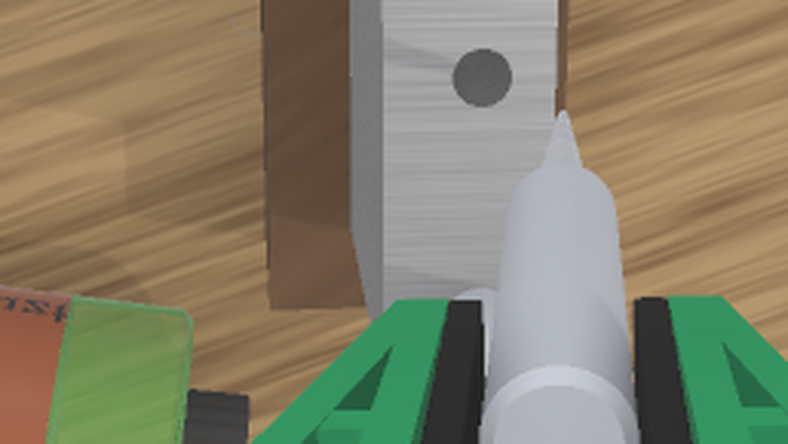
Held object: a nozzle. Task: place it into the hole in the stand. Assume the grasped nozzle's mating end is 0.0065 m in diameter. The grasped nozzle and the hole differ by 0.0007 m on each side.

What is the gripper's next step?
Swing the nozzle's back end 10° right and 3° down in the image, pivoting on its tip. Move the nozzle 0.86 cm left and 0.22 cm up in the image. Then guide it straight in.

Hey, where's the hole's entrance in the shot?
(482, 78)

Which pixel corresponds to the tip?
(562, 115)

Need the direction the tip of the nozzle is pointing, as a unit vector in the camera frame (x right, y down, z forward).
[0.05, -0.23, 0.97]

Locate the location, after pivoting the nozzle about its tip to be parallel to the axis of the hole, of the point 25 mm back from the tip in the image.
(602, 173)

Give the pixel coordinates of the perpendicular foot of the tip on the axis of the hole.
(495, 100)

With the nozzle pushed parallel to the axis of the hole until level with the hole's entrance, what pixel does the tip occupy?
(547, 92)

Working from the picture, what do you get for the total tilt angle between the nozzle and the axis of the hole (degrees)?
11
